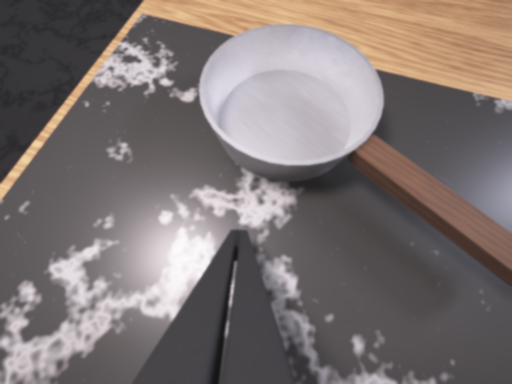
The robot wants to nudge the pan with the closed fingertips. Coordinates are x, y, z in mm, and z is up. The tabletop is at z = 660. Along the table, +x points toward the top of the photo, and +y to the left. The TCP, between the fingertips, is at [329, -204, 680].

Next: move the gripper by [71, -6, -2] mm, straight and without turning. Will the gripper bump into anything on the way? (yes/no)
yes
